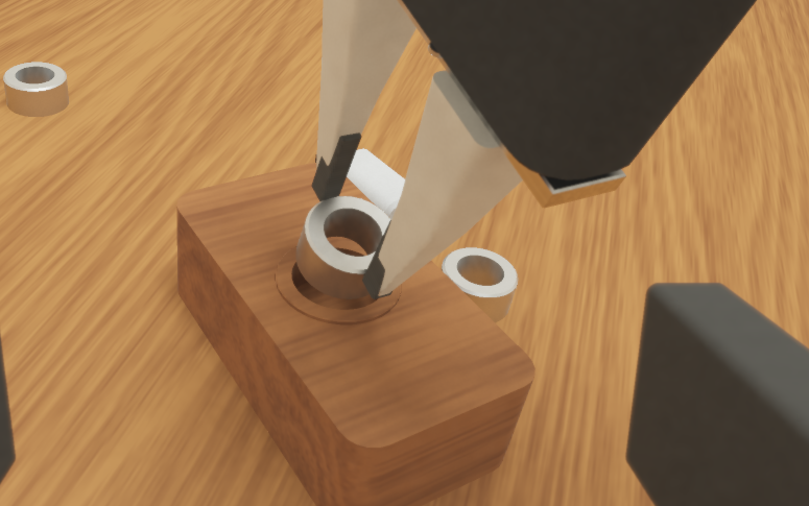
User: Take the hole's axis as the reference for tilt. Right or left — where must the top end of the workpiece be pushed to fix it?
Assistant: It must be pushed to the left.

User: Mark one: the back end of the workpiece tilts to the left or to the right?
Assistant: right

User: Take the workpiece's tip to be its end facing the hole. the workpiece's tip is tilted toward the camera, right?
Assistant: no
